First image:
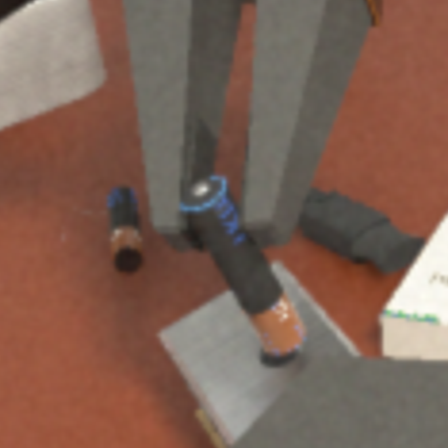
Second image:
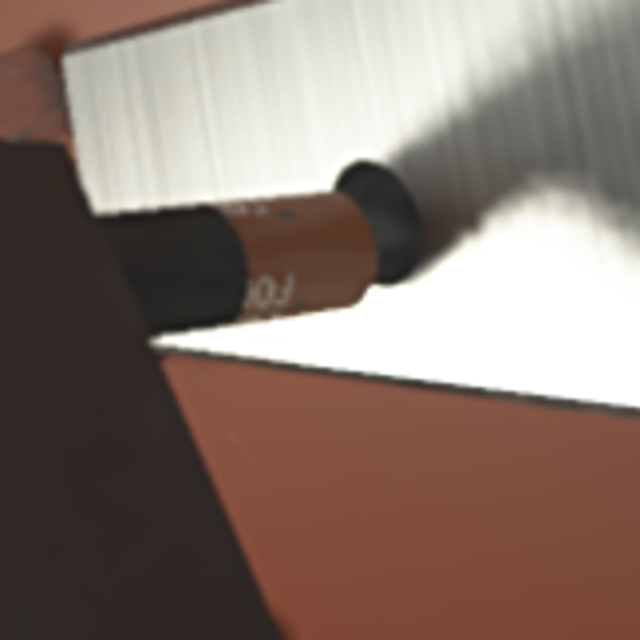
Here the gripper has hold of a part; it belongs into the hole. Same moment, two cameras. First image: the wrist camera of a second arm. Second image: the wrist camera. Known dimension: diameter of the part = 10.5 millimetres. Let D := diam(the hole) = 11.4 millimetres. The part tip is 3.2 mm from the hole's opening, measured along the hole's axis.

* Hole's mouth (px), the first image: [281, 350]
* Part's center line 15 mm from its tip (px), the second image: [190, 267]
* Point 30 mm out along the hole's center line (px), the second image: [69, 277]
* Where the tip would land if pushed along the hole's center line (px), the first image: [289, 349]
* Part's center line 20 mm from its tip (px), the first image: [250, 277]
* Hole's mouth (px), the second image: [372, 223]
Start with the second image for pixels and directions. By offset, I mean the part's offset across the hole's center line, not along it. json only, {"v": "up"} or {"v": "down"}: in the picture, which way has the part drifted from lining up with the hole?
{"v": "down"}
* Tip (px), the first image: [285, 339]
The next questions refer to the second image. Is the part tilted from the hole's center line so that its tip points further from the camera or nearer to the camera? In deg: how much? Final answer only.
1° further
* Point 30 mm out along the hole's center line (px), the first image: [233, 253]
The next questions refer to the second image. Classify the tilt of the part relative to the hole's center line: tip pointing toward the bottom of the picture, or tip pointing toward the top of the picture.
Down
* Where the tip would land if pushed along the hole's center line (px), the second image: [366, 244]
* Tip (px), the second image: [336, 250]
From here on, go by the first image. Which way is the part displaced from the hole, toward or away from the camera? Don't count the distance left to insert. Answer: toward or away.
toward
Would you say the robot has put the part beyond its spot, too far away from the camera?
No
